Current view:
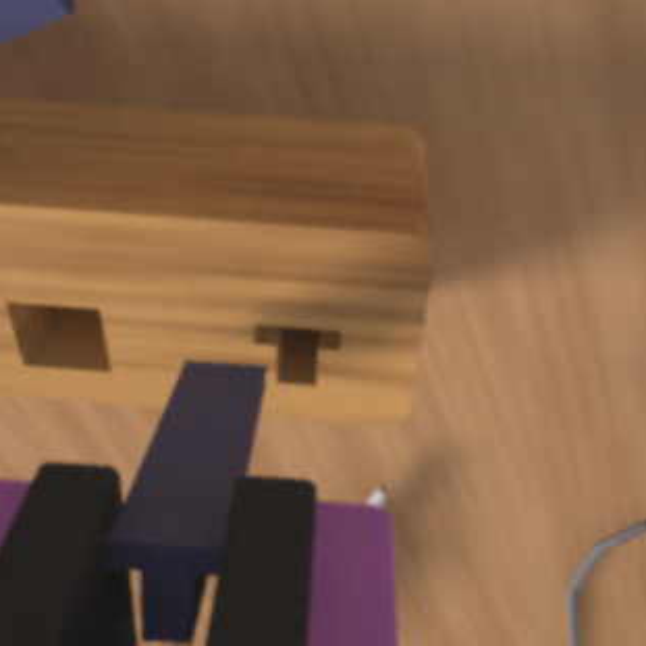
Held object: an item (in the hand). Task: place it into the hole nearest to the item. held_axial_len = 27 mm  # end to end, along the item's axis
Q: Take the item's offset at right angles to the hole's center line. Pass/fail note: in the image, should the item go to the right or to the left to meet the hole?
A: To the right
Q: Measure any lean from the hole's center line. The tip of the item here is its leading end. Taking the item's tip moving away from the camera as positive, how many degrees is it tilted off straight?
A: 20°
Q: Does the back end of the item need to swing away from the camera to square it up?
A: Yes
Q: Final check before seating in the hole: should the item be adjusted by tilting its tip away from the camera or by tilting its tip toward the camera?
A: It should be adjusted by tilting its tip 20° toward the camera.
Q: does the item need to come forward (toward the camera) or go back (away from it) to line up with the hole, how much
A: forward, 3.1 mm
